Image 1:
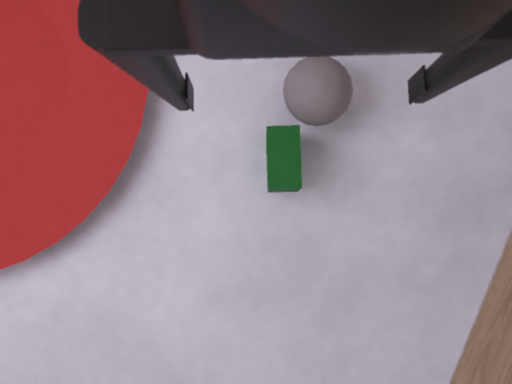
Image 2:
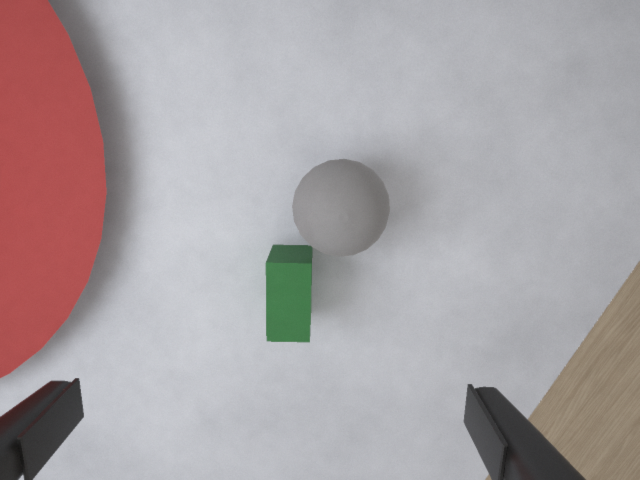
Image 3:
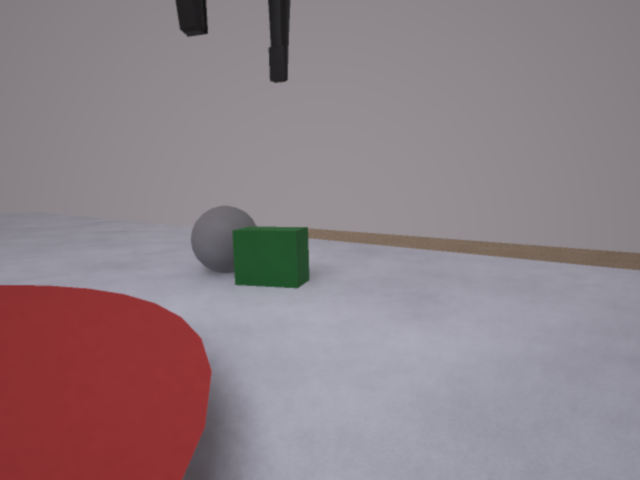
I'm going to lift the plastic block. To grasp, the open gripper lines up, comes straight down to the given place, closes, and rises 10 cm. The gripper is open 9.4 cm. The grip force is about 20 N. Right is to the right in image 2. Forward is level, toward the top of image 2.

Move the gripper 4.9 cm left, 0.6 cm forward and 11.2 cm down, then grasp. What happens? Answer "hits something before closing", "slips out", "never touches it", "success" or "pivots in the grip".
hits something before closing

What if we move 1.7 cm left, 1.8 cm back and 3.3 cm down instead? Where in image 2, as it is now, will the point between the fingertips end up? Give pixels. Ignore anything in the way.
(234, 387)

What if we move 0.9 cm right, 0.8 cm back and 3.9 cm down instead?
(311, 351)

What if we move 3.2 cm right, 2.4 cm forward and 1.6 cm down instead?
(398, 285)

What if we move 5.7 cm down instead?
(289, 309)
